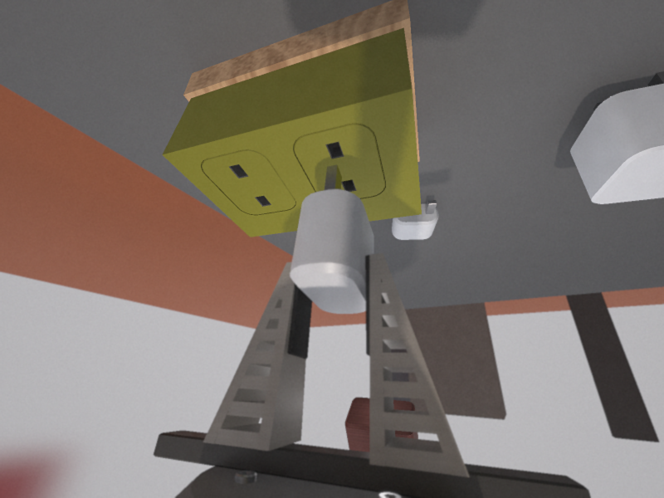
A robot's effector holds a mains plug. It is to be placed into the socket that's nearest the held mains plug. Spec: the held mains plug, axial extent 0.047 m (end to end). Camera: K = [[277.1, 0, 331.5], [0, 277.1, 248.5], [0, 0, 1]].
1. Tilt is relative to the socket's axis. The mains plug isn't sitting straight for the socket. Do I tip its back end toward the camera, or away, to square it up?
Away

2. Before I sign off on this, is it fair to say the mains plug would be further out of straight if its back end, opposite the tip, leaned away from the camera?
No

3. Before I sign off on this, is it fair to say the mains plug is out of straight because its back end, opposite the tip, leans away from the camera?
No

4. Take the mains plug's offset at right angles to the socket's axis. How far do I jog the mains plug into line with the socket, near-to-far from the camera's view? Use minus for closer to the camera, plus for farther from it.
+1.8 mm

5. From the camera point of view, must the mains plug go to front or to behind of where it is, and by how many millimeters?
To behind, 1.8 mm
